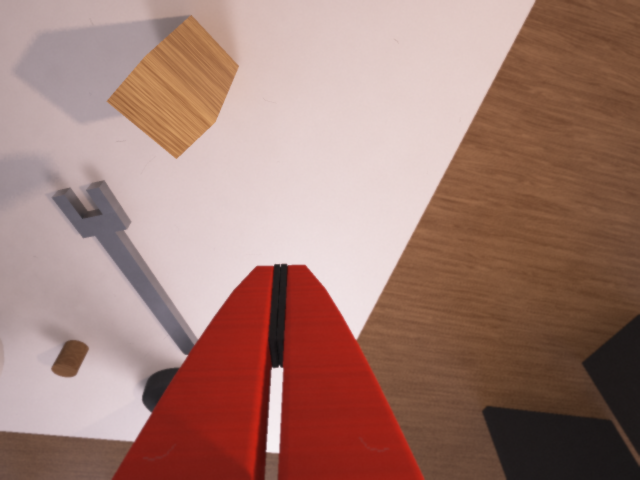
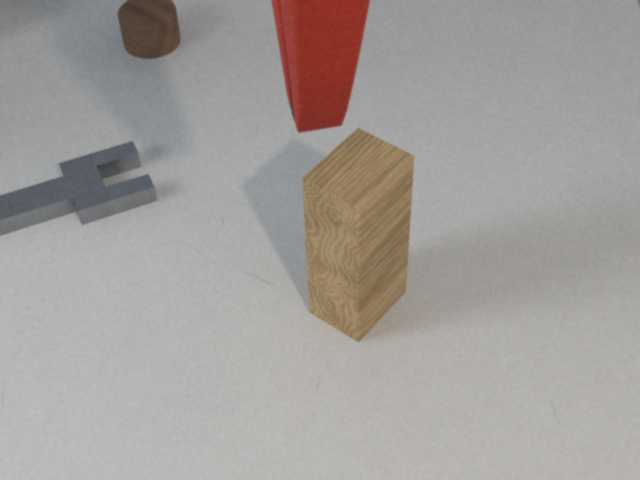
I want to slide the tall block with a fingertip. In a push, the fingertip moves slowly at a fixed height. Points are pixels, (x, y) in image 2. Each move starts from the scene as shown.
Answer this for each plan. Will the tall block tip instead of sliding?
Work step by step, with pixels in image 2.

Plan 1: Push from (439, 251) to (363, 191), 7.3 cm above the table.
Center of mass: (358, 239)
The push is 7.3 cm up, and the edge of the base is 1.5 cm past the center of mass.
Tipping takes table friction over about 0.2, and most tables have more.
Answer: Yes

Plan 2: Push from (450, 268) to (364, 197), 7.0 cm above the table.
Center of mass: (358, 239)
The push is 7.0 cm up, and the edge of the base is 1.5 cm past the center of mass.
Tipping takes table friction over about 0.2, and most tables have more.
Answer: Yes
